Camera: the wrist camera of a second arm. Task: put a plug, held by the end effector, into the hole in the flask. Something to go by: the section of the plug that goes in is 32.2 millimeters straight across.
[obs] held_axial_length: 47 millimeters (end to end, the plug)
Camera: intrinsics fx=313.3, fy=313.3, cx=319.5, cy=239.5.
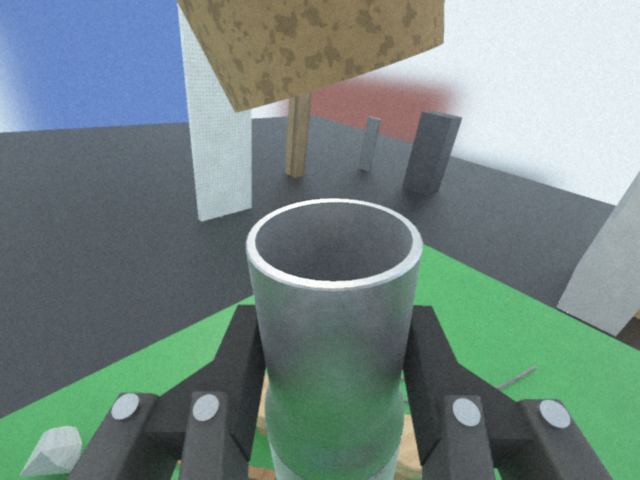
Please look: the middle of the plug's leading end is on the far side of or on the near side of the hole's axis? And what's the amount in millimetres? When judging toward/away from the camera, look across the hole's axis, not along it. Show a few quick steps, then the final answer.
Leading end at (333, 78), hole at (333, 233)
Gap along the axis ≈ 29.7 mm
Pushed straight in, it lands at (333, 264)
Its miss has a component of 31.5 px to the near side
Scale that way ≈ 2.75 px/mm
Offset = 31.5 / 2.75 = 11.5 mm
Answer: 11.5 mm to the near side
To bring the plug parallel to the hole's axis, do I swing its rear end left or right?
right
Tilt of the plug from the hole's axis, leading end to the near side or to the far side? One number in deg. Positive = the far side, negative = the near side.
-2
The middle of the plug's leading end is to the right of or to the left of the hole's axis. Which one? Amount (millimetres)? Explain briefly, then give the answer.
Leading end at (333, 78), hole at (333, 233)
Gap along the axis ≈ 29.7 mm
Pushed straight in, it lands at (333, 264)
Its miss has a component of 0.8 px right
Scale that way ≈ 5.14 px/mm
Offset = 0.8 / 5.14 = 0.2 mm
Answer: 0.2 mm right
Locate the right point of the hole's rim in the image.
(411, 232)
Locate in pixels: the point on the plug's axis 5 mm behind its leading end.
(322, 34)
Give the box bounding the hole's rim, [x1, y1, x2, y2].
[255, 201, 412, 281]
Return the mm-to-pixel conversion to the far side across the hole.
2.4
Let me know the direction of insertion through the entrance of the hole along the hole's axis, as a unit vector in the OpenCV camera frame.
[0.03, 0.86, 0.51]
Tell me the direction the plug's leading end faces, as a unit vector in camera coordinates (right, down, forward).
[0.28, 0.84, 0.46]
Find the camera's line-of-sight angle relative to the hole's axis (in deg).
60
